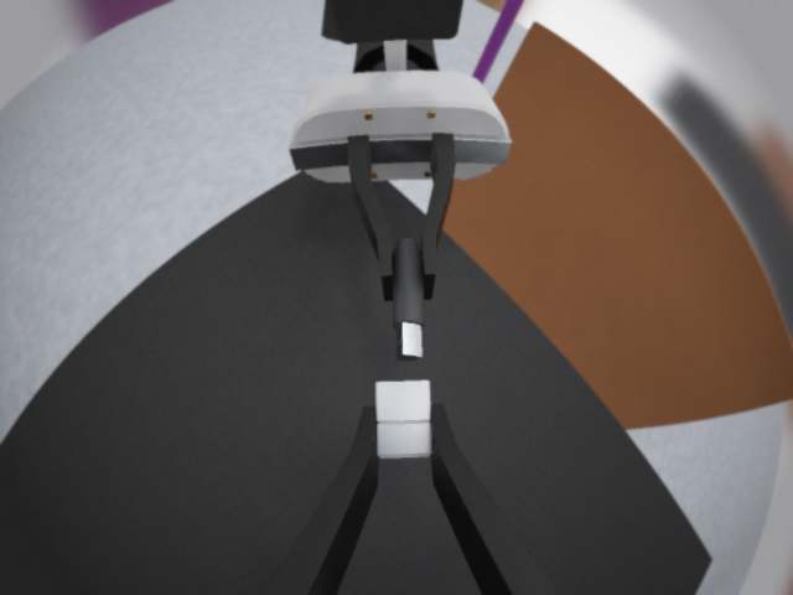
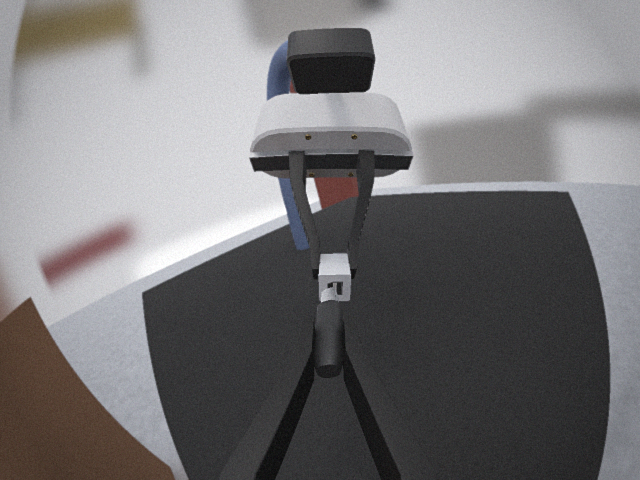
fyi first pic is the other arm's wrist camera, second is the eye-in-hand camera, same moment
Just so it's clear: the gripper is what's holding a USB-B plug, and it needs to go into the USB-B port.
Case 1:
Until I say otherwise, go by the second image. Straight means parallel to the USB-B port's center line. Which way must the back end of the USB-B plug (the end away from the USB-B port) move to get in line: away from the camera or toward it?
Away from the camera
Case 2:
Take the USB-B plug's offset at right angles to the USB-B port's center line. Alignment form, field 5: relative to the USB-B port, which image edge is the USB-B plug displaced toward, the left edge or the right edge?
Left edge
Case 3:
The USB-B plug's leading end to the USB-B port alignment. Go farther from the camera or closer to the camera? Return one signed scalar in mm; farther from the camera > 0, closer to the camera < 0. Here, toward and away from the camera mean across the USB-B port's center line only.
3.6
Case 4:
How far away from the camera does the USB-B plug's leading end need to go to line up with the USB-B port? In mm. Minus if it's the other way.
3.6
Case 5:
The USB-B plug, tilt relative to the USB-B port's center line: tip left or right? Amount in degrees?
1.0 deg right
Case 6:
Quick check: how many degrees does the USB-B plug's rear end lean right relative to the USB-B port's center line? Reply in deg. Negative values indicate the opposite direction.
-1.0
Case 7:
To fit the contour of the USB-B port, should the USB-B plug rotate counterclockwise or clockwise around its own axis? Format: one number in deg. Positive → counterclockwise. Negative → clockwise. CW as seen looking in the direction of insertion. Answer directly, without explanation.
-18.4
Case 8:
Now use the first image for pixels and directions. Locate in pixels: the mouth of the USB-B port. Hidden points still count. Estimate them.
(402,387)
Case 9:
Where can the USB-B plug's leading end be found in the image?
(409,358)
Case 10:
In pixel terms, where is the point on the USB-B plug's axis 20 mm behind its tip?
(408,307)
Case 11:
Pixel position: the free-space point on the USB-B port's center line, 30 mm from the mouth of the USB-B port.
(400,312)
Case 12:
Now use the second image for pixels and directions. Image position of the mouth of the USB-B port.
(334,288)
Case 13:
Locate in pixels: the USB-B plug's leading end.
(330,294)
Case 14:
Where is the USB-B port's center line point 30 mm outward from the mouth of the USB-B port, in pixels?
(336,326)
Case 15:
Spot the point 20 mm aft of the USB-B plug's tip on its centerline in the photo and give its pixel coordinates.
(329,319)
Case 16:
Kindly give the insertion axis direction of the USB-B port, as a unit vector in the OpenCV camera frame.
[0.03, -0.43, 0.90]
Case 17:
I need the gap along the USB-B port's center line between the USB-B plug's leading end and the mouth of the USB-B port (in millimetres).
9.8
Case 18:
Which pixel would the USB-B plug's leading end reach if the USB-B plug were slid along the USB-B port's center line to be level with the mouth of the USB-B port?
(329,283)
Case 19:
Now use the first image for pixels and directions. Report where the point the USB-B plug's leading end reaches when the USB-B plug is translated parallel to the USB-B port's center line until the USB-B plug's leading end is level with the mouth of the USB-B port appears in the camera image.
(410,385)
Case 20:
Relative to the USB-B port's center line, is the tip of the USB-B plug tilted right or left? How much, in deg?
1.1 deg left
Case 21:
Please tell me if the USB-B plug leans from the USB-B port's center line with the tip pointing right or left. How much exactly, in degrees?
1.1 deg left
